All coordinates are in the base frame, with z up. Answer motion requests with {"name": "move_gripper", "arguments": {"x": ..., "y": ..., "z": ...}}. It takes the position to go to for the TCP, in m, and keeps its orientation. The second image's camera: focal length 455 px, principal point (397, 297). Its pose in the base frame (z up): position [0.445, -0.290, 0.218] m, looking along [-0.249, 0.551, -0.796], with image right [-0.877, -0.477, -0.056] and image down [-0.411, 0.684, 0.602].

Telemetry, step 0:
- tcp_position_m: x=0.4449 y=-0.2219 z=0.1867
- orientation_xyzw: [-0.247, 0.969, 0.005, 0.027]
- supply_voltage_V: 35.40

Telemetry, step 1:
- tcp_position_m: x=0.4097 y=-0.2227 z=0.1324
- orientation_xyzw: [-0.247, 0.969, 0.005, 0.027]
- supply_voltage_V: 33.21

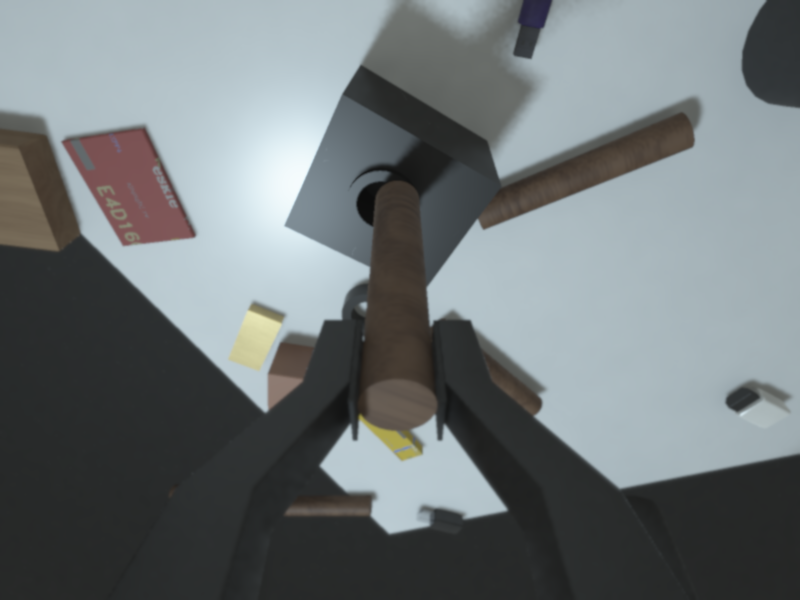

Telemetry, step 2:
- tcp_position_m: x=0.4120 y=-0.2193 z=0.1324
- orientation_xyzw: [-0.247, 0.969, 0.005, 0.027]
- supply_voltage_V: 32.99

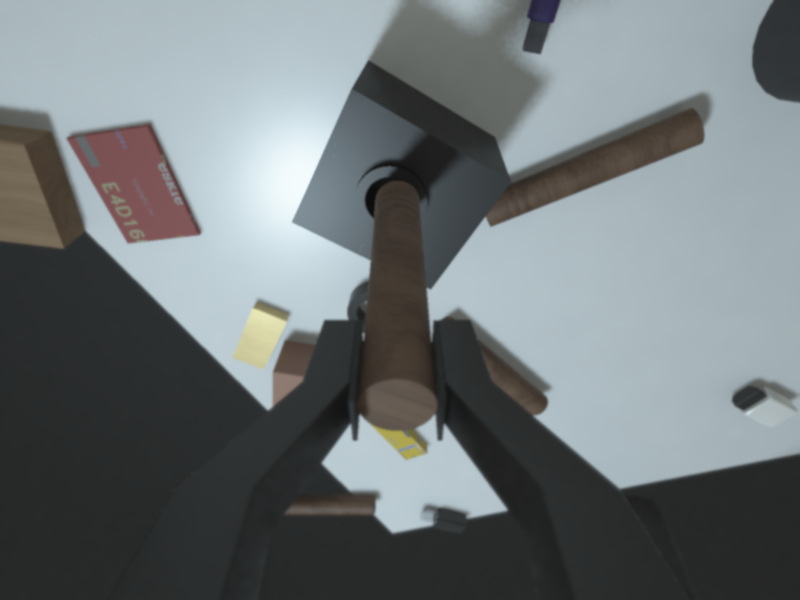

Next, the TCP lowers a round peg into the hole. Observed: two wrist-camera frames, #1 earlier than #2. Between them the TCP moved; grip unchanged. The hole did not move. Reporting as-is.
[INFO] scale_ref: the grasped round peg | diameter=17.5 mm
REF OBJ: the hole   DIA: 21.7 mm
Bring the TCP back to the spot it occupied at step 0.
{"name": "move_gripper", "arguments": {"x": 0.4449, "y": -0.2219, "z": 0.1867}}

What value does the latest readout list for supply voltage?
32.99 V
